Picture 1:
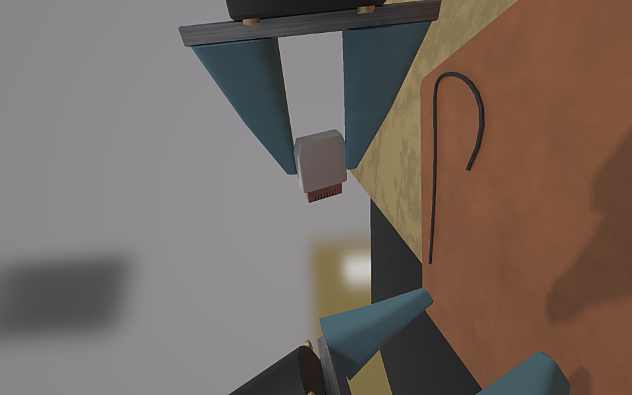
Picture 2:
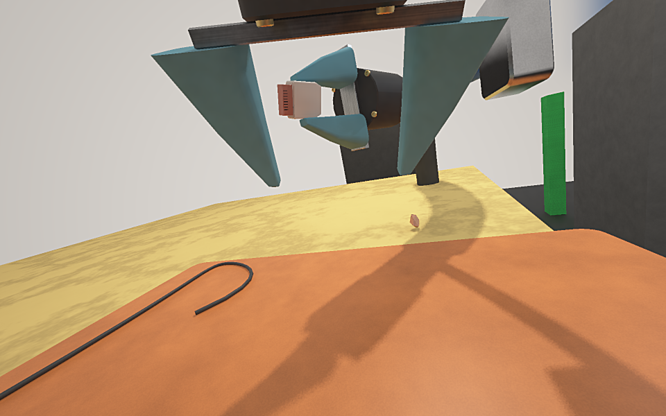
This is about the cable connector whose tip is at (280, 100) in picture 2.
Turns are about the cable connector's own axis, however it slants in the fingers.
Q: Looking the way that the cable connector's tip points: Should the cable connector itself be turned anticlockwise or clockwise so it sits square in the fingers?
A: Clockwise

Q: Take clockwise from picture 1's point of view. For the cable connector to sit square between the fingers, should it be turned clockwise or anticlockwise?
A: Clockwise

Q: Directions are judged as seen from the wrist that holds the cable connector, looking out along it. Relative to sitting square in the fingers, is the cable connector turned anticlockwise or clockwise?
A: Anticlockwise

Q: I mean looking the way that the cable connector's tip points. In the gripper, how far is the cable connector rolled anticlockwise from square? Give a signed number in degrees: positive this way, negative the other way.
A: 18.4

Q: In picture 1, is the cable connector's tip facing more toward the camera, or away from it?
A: Away
